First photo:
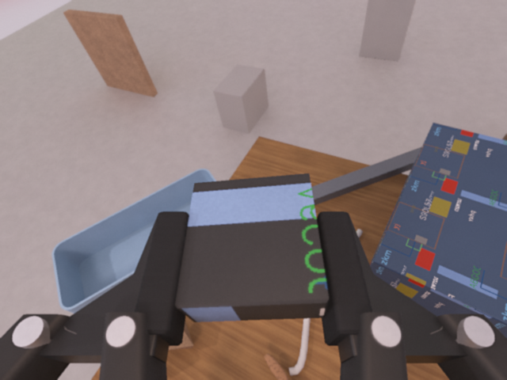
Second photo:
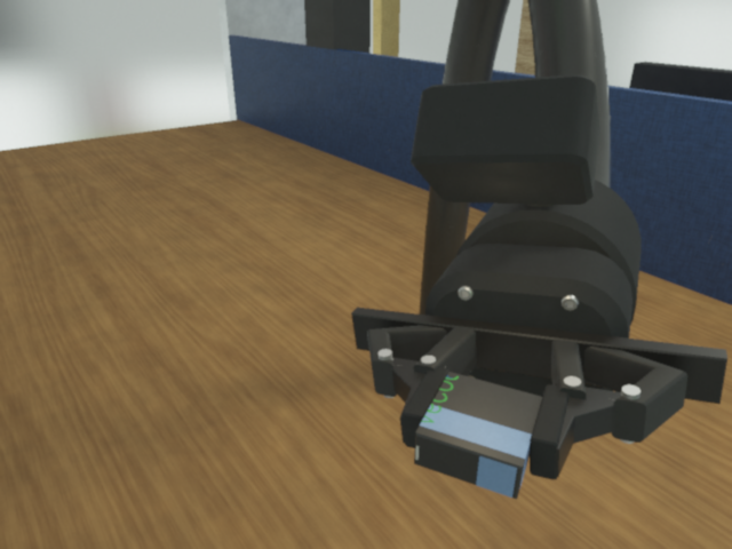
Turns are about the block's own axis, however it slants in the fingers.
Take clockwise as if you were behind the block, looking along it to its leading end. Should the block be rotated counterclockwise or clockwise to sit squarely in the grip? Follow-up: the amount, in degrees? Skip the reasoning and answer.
8° clockwise

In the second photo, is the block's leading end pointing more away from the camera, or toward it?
Toward
